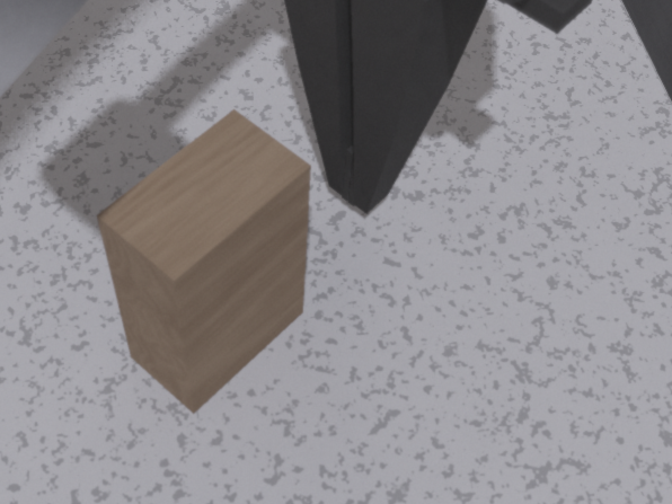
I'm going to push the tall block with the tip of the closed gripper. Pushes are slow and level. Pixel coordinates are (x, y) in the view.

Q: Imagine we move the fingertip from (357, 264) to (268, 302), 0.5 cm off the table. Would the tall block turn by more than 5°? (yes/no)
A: no
